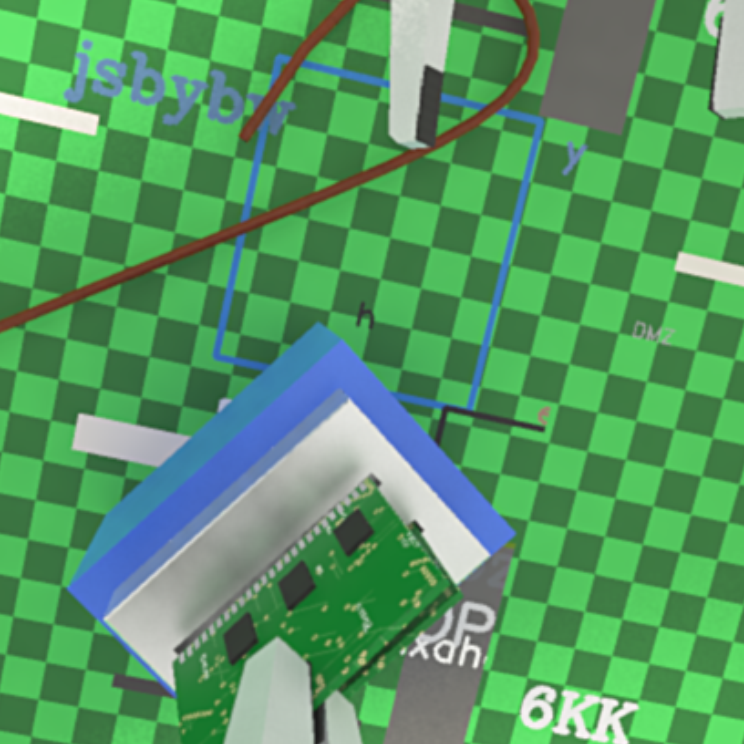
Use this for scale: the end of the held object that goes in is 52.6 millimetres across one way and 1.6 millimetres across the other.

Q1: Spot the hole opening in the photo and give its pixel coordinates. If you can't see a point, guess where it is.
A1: (276, 567)
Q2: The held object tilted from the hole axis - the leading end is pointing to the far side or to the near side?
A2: near side
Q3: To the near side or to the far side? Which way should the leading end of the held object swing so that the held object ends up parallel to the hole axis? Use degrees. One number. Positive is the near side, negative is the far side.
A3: -7
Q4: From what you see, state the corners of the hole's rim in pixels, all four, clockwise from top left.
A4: (172, 650), (371, 472), (382, 483), (183, 661)
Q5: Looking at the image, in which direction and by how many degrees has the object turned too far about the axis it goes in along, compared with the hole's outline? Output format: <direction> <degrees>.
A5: counterclockwise 2
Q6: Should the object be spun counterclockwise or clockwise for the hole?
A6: Clockwise
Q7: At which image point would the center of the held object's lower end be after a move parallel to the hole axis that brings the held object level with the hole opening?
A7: (270, 560)
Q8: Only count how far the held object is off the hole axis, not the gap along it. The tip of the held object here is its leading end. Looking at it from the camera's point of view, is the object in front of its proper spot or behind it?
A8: front
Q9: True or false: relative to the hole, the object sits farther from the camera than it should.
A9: False
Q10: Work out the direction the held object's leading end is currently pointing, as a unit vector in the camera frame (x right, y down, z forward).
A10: [-0.16, -0.26, 0.95]
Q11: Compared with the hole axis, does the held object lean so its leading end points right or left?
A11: left
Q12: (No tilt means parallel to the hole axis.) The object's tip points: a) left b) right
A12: a
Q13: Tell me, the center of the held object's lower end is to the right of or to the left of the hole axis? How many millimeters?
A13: left, 1.1 mm
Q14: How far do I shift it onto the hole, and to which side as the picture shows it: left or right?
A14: 1.1 mm to the right
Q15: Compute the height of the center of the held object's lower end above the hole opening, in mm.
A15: 8.3 mm
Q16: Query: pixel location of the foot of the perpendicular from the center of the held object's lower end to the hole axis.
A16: (278, 579)
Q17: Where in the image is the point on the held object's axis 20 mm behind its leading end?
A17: (287, 616)
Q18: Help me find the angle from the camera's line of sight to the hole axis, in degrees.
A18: 16°
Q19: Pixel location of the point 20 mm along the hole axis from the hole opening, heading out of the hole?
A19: (280, 598)
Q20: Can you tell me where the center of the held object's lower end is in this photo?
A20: (271, 572)
